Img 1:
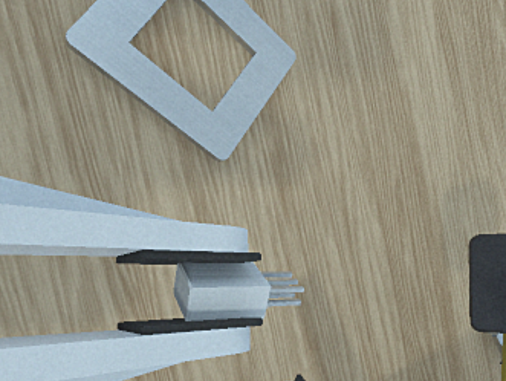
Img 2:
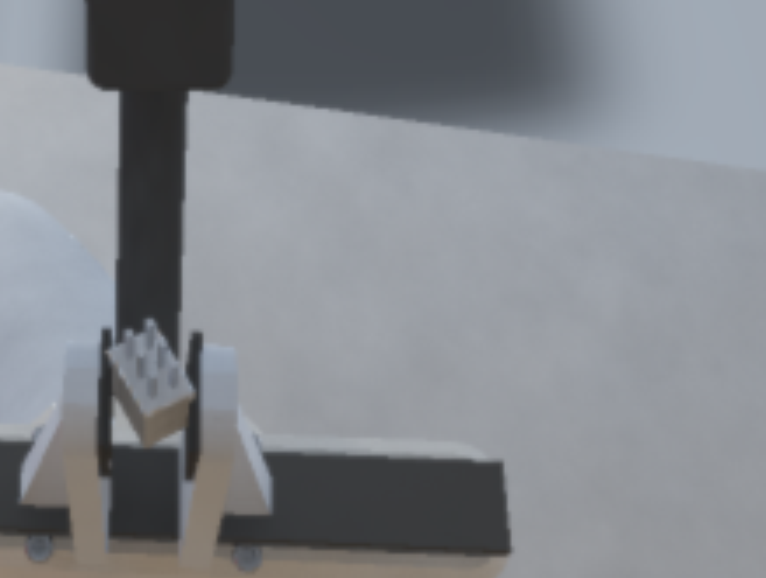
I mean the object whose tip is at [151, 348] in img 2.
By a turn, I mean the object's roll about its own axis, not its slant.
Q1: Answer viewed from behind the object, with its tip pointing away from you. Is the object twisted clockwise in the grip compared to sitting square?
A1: Yes

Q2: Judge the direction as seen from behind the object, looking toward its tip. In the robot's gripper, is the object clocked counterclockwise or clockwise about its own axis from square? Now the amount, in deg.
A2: Clockwise, 31°

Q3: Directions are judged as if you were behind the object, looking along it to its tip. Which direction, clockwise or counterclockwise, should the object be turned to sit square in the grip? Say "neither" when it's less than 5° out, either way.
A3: Counterclockwise

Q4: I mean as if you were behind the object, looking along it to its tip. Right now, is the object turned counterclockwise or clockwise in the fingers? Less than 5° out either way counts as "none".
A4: Clockwise

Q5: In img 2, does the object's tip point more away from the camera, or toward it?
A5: Toward
